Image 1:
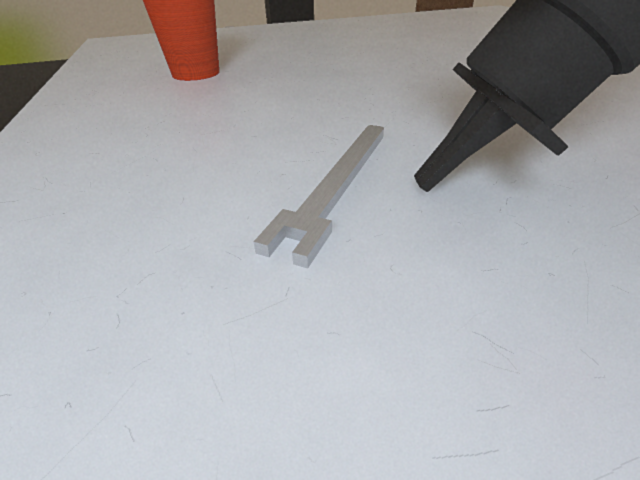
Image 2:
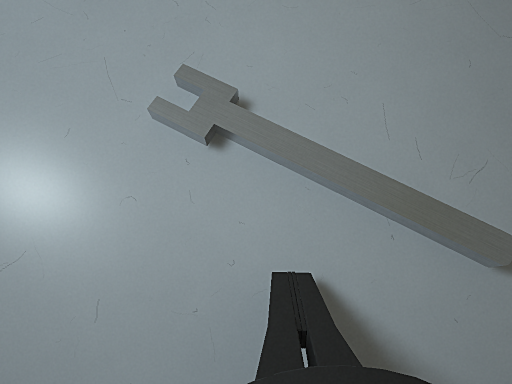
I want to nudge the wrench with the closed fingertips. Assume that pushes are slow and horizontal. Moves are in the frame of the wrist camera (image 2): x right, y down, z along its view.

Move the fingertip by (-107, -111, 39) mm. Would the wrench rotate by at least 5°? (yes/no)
no

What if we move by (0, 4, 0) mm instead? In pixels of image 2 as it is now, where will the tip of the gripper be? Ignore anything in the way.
(290, 287)

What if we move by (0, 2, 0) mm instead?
(290, 284)
